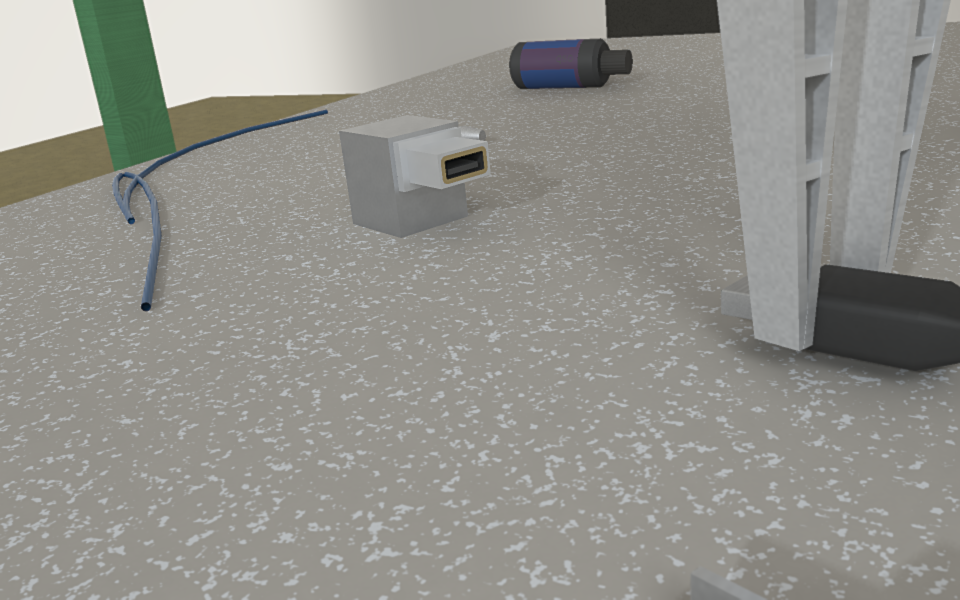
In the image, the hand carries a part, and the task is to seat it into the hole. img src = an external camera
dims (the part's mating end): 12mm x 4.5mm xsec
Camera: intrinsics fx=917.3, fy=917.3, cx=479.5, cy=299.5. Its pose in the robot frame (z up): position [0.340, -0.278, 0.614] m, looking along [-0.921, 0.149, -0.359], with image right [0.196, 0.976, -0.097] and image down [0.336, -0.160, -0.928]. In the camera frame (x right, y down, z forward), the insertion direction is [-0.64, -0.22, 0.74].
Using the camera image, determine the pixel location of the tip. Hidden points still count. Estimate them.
(736, 292)
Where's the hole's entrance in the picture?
(464, 164)
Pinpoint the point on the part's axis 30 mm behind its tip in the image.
(918, 322)
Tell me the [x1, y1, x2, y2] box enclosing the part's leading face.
[720, 271, 752, 314]
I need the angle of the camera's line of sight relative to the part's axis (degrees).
65 deg
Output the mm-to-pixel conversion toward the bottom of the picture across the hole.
4.1
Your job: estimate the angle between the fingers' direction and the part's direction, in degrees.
89 deg
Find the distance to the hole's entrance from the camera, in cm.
23.0 cm
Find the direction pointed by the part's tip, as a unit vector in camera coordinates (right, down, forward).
[-0.75, -0.16, 0.64]
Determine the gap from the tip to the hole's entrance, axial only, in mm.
88 mm
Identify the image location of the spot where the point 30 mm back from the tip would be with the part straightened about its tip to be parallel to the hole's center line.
(905, 334)
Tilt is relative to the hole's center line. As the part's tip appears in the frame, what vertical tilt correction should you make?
Tip tilted up
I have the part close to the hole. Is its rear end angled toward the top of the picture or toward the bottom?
Top
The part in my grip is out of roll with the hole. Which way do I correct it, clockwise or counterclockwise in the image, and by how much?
Counterclockwise, by 3°.
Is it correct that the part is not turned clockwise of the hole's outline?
No
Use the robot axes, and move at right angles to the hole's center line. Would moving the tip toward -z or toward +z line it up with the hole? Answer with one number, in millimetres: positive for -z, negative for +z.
-10
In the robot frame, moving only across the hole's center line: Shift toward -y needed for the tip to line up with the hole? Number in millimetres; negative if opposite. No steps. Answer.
-10
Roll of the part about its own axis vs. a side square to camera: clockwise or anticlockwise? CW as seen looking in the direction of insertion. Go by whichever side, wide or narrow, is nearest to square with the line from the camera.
anticlockwise
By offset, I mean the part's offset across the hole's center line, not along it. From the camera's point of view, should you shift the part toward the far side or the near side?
The far side
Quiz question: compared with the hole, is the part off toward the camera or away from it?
Toward it
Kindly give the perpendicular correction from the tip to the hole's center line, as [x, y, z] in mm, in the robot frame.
[-5.4, 9.9, 10.4]
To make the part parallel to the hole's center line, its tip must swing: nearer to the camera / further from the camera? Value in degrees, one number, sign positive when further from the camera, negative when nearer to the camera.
+8
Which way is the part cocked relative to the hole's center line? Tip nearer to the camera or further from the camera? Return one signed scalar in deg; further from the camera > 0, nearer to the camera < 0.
-8
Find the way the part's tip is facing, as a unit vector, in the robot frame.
[-0.79, -0.61, -0.01]
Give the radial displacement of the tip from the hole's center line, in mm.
15 mm
